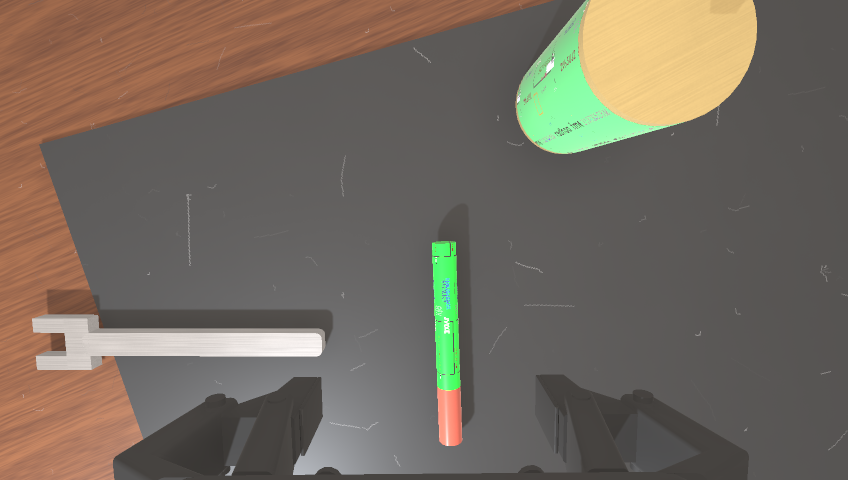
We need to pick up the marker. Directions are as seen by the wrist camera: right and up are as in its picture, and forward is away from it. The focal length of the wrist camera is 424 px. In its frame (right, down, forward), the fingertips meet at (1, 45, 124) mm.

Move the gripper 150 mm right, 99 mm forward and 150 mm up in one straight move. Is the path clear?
No

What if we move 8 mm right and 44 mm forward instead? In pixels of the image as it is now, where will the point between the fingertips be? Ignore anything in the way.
(446, 354)

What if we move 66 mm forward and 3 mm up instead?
(426, 333)
